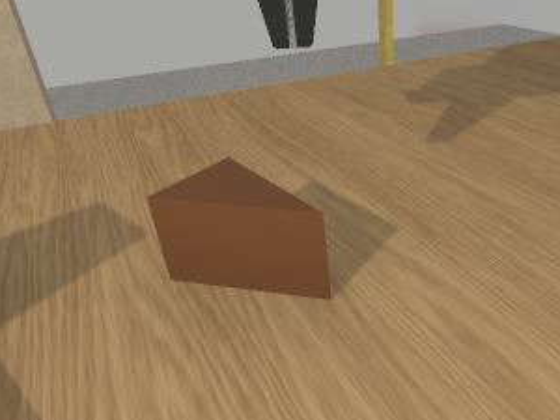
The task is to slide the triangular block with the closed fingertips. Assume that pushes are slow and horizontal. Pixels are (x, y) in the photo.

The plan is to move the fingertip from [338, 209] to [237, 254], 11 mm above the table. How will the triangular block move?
It slides, and turns clockwise by about 40° (seen from above).
